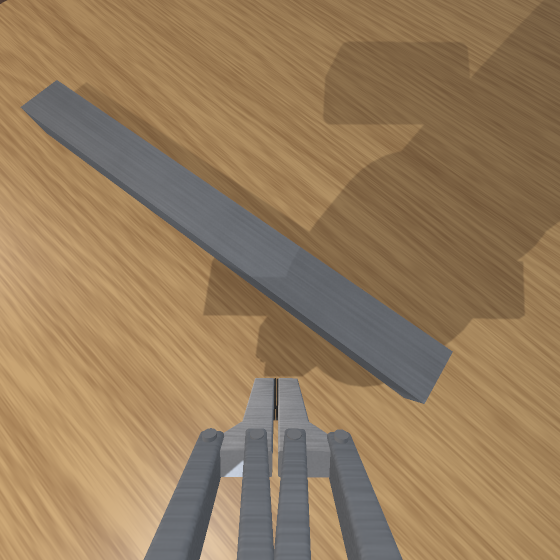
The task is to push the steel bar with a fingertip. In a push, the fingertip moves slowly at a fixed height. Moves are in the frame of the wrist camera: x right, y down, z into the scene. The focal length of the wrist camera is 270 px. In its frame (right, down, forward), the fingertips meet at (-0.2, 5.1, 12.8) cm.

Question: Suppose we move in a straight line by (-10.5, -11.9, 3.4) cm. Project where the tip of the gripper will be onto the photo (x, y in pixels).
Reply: (101, 166)

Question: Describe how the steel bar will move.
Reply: It slides along with almost no turn.
